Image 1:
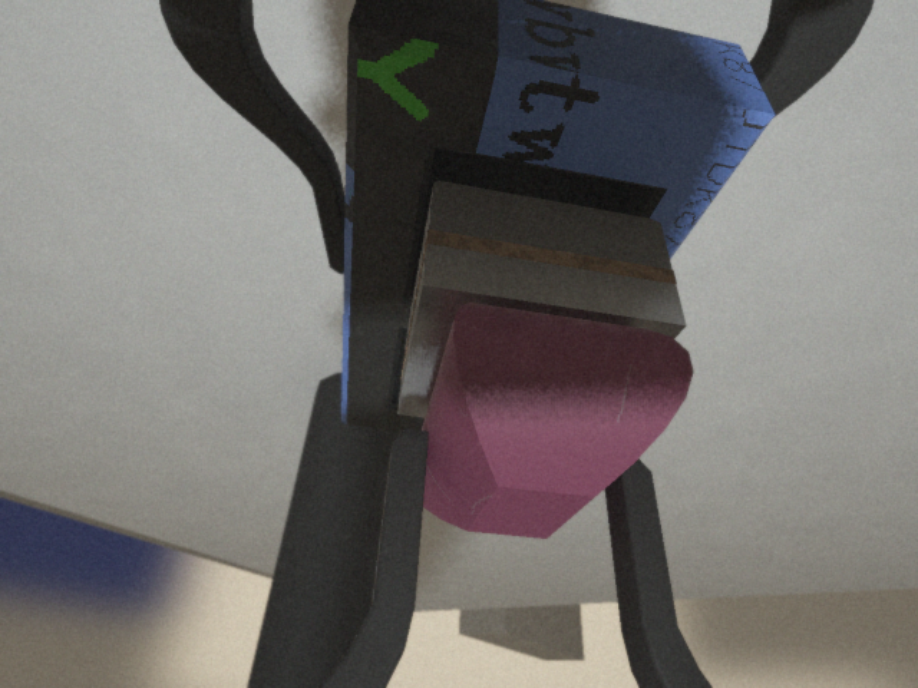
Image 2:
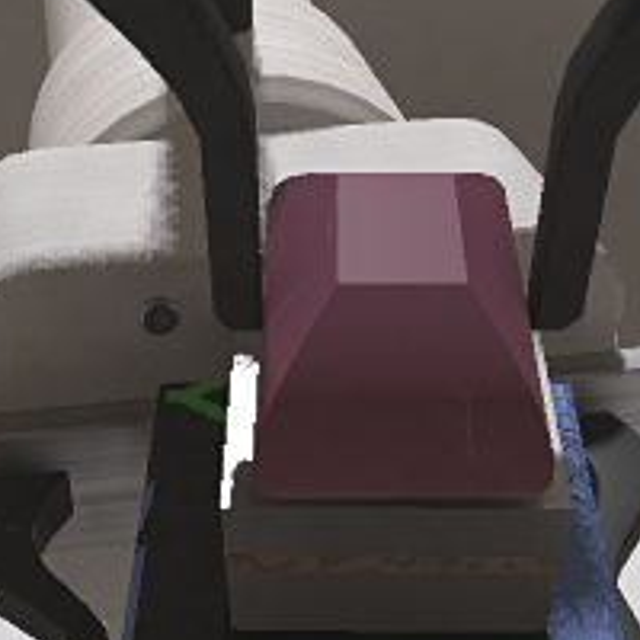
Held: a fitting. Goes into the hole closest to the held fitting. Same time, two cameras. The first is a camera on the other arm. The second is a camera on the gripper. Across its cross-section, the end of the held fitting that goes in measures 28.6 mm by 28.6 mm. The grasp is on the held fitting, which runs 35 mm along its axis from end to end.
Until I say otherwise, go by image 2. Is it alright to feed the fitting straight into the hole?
Yes. It's lined up and straight, so slide it straight in.

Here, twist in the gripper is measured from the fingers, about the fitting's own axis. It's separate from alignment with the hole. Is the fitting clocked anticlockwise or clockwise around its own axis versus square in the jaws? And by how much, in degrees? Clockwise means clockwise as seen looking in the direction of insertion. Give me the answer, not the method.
0°
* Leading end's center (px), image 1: (518, 273)
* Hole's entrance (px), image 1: (517, 253)
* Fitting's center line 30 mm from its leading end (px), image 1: (523, 471)
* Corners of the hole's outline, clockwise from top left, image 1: (434, 152), (656, 193), (576, 325), (409, 300)
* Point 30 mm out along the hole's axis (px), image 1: (522, 439)
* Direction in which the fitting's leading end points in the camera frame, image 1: [0.04, -0.82, 0.58]
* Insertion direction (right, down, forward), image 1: [0.04, -0.82, 0.58]
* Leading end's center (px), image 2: (383, 522)
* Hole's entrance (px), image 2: (381, 548)
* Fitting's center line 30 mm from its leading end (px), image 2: (396, 276)
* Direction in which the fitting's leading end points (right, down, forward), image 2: [0.02, 0.70, 0.71]
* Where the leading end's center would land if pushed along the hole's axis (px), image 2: (381, 548)
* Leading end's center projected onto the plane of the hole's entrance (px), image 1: (517, 253)
